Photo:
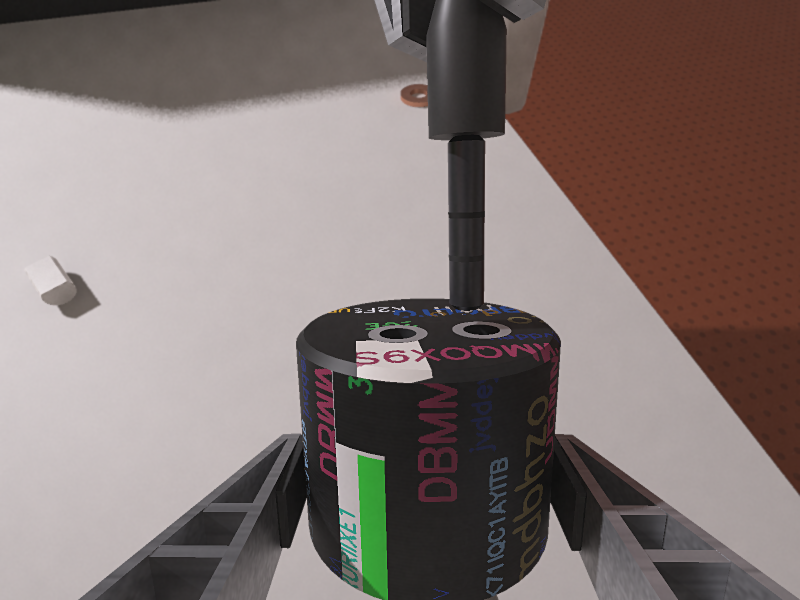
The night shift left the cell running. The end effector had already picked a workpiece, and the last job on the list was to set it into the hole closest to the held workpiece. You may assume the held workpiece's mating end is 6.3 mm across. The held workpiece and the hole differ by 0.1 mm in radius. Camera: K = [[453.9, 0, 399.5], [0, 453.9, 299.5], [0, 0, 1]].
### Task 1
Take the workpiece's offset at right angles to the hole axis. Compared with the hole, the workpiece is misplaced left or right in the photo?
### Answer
Left
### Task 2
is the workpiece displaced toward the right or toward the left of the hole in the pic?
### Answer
toward the left
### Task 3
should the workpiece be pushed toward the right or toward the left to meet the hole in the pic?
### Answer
toward the right
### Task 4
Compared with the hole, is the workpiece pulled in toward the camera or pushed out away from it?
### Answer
Pushed out
